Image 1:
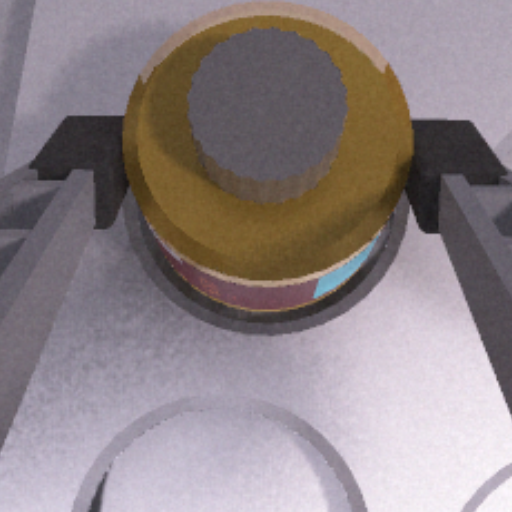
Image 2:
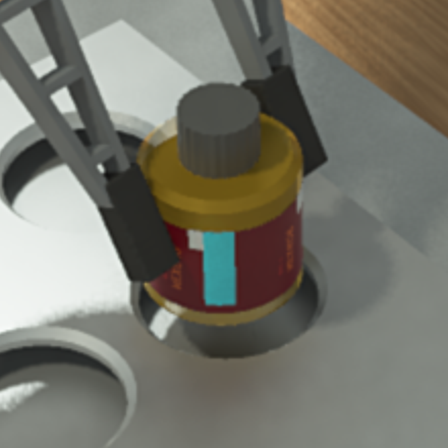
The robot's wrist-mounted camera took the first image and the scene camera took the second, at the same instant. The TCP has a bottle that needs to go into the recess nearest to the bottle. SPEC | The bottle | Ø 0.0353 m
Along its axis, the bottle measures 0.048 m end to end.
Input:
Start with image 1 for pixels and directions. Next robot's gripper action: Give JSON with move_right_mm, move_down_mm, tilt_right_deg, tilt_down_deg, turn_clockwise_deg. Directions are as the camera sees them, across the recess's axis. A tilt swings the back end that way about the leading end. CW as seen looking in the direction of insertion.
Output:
{"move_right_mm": -0.1, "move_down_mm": -1.5, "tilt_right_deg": 0, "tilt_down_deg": 0, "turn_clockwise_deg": 0}
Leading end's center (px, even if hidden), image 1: (266, 196)
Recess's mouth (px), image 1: (265, 191)
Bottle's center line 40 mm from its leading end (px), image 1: (267, 123)
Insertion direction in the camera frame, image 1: [0.04, 0.23, 0.97]
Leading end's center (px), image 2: (222, 276)
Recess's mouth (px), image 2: (228, 289)
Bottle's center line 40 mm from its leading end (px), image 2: (218, 138)
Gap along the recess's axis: 0.0029 m
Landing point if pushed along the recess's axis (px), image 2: (223, 286)
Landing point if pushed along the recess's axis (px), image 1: (266, 200)
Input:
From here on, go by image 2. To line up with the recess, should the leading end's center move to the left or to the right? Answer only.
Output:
Right
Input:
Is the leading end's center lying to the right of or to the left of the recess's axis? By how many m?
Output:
Left, 0.0011 m
